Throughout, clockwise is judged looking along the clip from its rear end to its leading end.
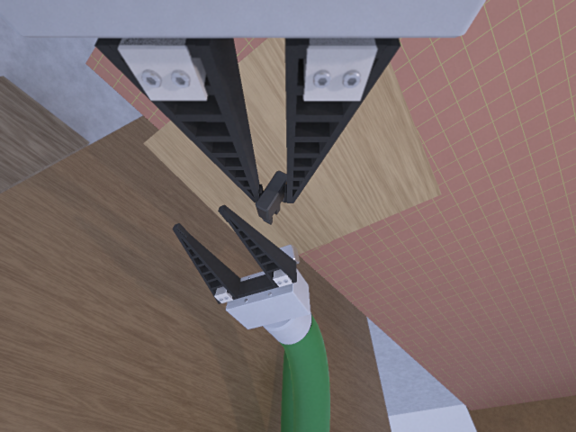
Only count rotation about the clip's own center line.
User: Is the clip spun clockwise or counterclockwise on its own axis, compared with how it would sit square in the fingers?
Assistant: clockwise

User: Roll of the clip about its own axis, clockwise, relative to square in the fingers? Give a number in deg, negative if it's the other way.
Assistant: 29
